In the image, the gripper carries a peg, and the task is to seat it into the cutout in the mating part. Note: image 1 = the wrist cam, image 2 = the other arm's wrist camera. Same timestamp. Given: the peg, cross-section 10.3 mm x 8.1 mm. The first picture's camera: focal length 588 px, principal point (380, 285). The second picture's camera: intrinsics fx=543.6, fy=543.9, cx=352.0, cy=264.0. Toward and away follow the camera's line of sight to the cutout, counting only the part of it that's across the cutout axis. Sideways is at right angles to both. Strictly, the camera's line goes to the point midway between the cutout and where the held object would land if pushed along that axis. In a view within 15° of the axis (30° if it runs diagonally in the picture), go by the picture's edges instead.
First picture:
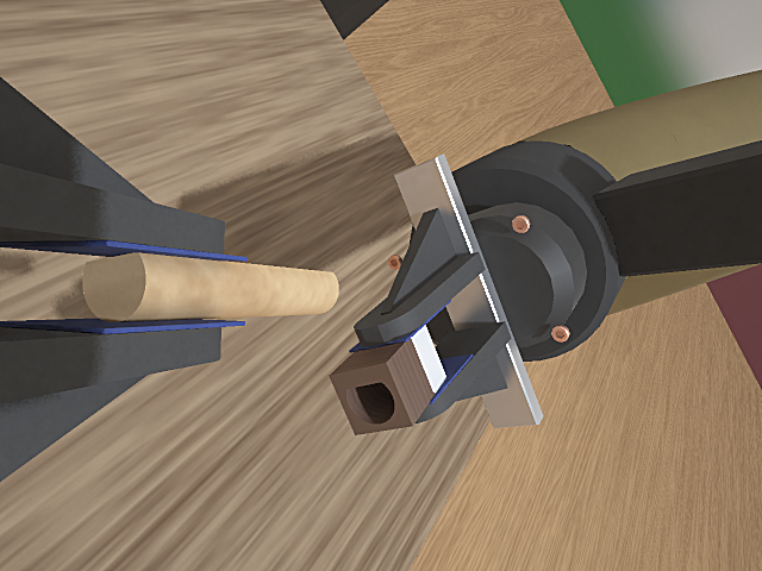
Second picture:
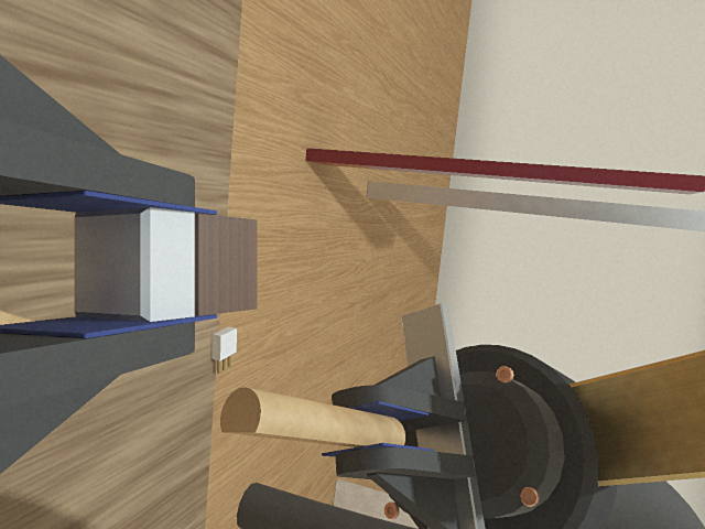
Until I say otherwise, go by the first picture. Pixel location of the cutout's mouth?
(370, 400)
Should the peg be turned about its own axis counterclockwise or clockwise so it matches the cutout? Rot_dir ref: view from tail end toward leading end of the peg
Counterclockwise
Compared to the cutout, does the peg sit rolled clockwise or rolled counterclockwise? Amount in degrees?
9° clockwise
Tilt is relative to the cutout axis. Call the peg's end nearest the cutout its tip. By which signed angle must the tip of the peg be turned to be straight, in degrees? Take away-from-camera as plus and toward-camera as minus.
-16°
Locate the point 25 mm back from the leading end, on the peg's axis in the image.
(244, 286)
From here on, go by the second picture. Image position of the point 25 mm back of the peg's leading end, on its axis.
(323, 428)
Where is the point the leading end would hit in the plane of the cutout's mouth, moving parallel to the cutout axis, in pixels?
(227, 420)
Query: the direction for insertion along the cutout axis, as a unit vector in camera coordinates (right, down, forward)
[-0.46, 0.00, -0.89]
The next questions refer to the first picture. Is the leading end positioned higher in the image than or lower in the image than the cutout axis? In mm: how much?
25 mm higher
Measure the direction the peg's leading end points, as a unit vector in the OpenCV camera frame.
[0.38, 0.03, 0.93]
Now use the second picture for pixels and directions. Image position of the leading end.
(240, 415)
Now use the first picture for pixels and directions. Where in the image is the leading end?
(316, 289)
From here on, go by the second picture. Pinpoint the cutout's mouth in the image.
(222, 264)
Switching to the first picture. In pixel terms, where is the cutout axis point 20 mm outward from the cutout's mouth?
(325, 452)
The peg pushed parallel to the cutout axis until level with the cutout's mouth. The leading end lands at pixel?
(324, 283)
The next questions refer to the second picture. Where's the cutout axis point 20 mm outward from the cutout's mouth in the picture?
(286, 264)
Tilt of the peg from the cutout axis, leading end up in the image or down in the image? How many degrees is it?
20° up
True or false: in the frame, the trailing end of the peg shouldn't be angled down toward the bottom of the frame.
True
